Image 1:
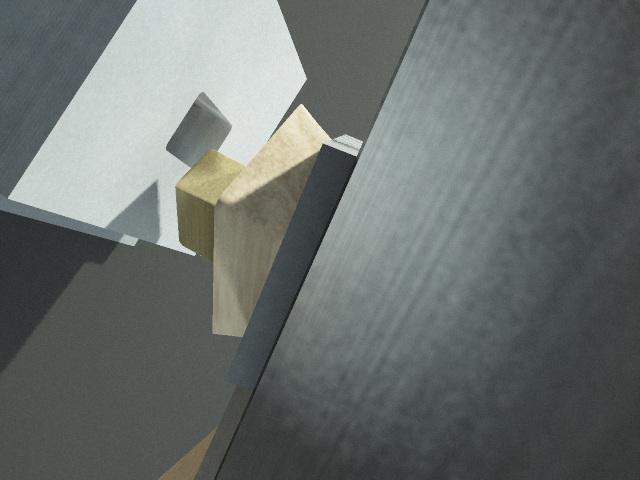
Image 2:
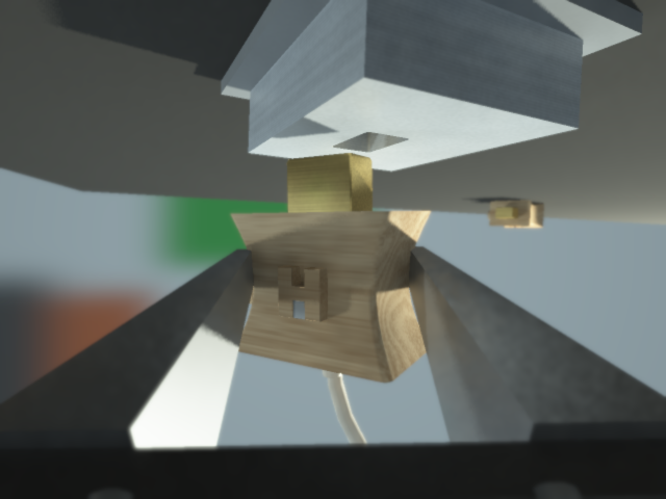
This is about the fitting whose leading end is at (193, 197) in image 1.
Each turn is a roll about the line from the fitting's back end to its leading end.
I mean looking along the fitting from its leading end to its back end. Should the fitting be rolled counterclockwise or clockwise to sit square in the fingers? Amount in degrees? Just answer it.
counterclockwise, 32°
